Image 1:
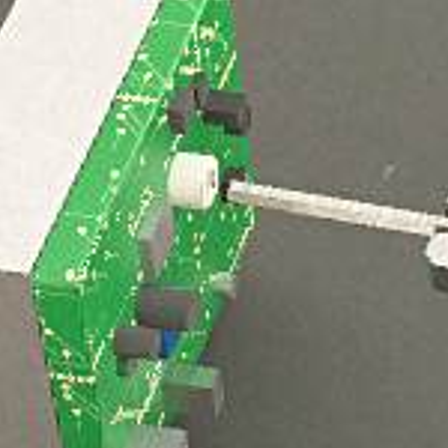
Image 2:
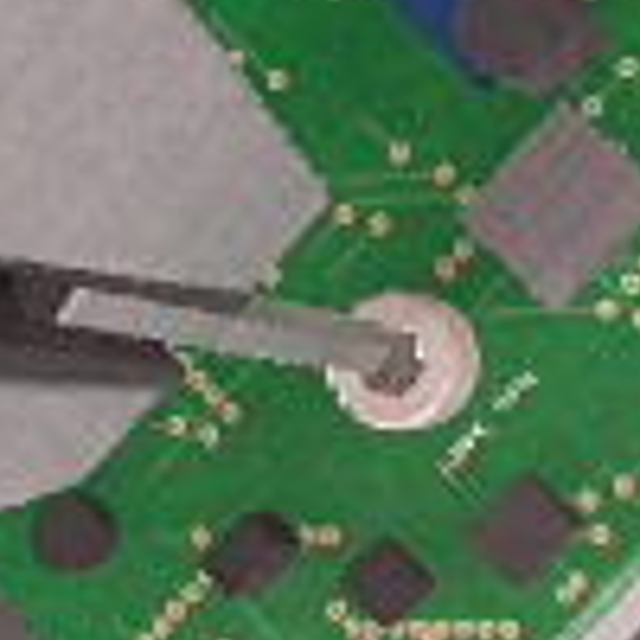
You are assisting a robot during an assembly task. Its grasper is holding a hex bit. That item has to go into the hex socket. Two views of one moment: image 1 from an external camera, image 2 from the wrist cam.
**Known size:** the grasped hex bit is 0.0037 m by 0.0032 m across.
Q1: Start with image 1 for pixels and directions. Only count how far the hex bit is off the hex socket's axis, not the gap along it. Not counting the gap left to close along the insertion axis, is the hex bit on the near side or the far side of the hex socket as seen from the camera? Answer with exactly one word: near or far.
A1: far

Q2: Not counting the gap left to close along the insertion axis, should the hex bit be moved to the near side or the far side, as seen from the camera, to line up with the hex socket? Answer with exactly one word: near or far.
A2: near

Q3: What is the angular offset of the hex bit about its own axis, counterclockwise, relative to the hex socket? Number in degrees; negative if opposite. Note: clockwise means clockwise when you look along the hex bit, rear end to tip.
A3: 7.7

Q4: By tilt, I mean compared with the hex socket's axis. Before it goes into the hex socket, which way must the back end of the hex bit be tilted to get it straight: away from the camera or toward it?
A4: The back end must be tilted 2.2° away from the camera.

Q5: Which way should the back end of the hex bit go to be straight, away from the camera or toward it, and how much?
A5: Away from the camera, 2.2 degrees.
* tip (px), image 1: (230, 191)
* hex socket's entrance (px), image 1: (210, 183)
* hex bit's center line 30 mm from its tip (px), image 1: (412, 222)
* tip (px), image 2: (362, 347)
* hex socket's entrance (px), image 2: (389, 360)
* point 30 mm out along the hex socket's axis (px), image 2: (220, 354)
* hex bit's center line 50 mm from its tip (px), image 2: (65, 288)
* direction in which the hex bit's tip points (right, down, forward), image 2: [0.35, 0.00, 0.94]
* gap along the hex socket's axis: 3.2 mm
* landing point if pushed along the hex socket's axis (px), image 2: (378, 347)
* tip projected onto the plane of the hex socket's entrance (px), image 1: (211, 188)

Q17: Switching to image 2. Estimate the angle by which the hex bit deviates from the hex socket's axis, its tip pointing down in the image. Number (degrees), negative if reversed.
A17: 2.3

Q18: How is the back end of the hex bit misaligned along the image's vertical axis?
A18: Tilted up

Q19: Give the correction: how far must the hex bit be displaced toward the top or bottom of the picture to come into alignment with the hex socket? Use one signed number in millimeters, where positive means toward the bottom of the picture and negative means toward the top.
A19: +0.8 mm
